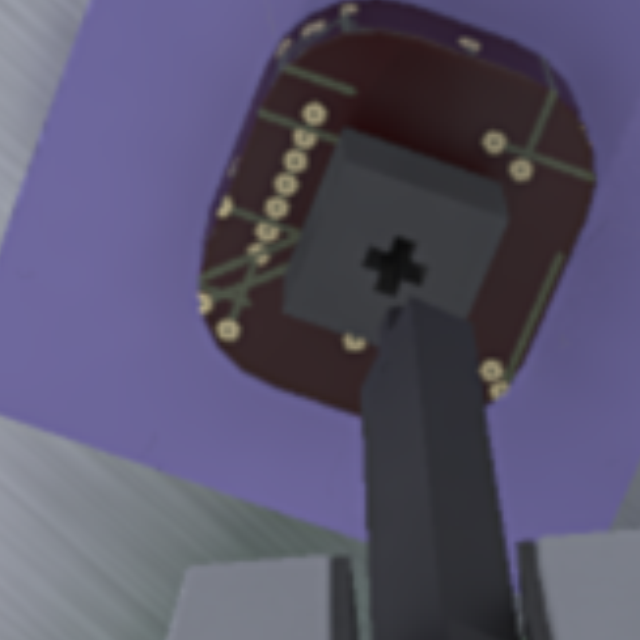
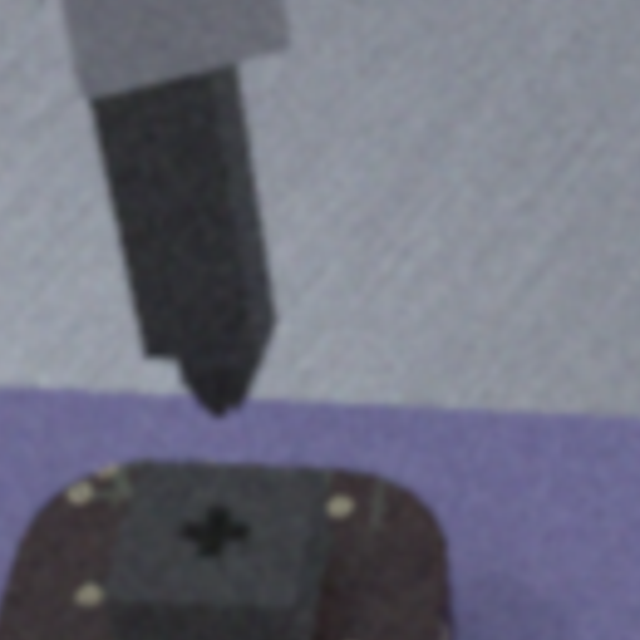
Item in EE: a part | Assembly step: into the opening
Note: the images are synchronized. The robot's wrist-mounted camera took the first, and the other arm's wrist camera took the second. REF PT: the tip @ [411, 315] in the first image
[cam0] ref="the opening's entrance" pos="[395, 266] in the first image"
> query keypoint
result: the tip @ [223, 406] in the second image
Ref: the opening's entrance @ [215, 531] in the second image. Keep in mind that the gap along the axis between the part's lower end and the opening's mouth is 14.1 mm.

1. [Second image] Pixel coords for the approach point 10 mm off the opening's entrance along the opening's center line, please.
[197, 443]
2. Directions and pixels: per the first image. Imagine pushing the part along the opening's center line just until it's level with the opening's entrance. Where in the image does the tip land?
[404, 240]
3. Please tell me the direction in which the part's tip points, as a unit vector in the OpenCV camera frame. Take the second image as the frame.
[-0.02, 0.66, 0.75]
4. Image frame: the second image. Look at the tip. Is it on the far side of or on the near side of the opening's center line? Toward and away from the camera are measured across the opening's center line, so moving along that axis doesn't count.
Near side
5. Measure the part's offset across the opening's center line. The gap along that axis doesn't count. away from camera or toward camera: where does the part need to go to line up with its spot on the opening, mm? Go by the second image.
away from camera, 0.6 mm
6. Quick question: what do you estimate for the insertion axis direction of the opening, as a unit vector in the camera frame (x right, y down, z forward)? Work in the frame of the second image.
[-0.02, 0.66, 0.75]
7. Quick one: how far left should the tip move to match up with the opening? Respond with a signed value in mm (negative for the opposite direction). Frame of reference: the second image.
2.4
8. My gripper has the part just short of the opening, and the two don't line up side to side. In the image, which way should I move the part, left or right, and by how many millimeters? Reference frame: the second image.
Left, 2.4 mm
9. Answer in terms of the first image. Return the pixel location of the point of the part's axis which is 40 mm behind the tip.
[441, 615]
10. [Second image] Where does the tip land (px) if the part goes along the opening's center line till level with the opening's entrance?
[246, 531]
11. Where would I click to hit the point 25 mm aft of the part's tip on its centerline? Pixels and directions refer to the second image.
[175, 144]
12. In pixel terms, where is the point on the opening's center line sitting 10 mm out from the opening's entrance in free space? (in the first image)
[399, 319]
